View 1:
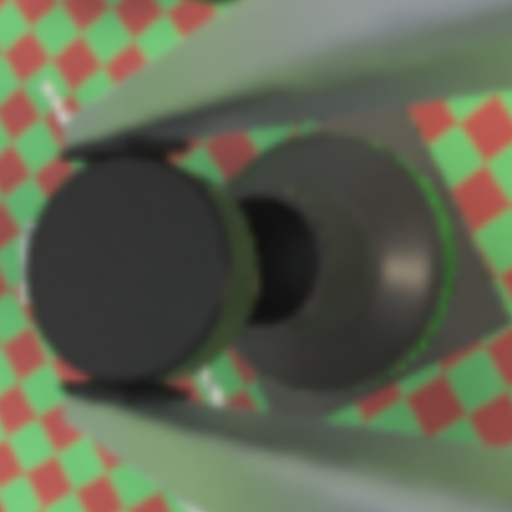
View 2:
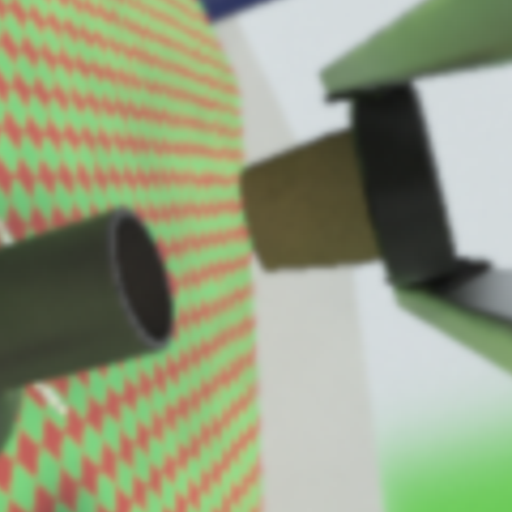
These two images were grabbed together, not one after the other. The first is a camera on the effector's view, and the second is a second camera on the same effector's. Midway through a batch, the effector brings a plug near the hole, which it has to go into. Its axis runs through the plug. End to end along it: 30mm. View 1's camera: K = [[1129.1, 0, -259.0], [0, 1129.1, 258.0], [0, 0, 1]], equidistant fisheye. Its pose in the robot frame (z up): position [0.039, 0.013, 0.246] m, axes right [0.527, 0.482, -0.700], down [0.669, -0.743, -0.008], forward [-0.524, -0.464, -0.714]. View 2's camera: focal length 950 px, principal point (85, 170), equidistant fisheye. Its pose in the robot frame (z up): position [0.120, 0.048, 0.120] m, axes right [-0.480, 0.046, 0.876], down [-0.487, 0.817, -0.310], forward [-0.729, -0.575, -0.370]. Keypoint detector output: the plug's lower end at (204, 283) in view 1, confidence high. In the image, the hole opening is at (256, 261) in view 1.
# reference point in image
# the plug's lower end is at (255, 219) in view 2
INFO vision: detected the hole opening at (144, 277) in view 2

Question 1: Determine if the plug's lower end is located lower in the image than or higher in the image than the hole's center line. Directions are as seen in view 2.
higher
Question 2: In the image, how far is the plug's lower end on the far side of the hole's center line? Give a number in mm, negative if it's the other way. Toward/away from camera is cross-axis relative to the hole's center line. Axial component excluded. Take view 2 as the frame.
0.9
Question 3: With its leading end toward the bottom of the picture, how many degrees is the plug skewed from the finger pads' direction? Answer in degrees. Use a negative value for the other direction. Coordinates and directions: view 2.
-5
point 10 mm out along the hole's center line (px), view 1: (237, 261)
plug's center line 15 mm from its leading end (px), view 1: (165, 276)
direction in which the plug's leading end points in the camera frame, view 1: [0.70, 0.09, 0.71]
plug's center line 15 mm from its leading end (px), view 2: (347, 198)
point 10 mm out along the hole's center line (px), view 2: (201, 260)
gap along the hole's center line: 20.4 mm
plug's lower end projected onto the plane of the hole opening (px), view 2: (140, 256)
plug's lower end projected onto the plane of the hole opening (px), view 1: (248, 282)
